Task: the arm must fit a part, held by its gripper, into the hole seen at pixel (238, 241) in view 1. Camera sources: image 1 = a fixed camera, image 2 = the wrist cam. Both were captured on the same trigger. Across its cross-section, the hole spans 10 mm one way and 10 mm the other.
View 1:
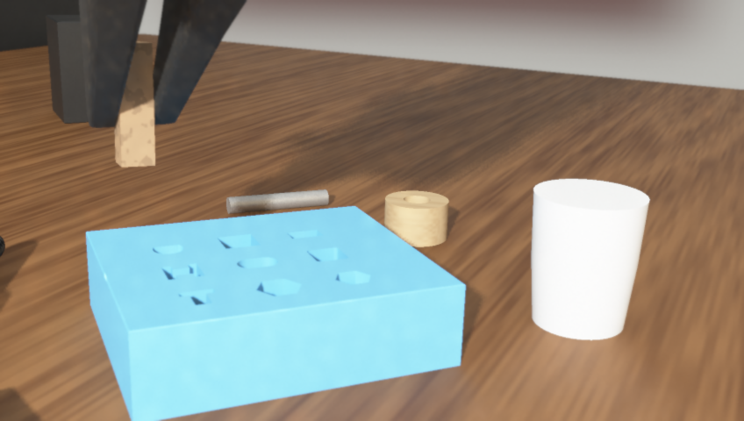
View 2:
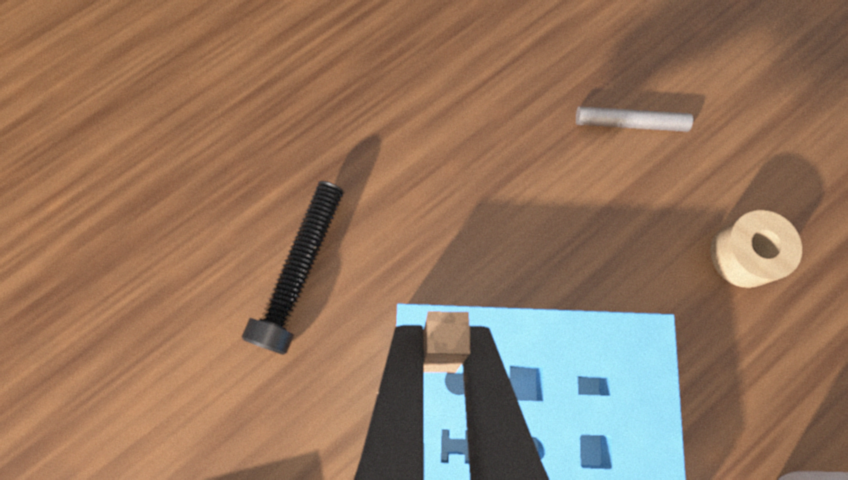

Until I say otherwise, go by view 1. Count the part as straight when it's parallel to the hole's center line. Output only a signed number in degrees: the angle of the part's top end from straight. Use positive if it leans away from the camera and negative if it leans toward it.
5
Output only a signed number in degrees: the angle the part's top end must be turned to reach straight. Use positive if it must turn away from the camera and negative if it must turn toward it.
-5
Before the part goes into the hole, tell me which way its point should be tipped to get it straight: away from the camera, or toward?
Away
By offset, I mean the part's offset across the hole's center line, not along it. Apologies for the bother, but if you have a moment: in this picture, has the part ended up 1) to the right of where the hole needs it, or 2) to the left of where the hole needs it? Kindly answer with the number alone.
2
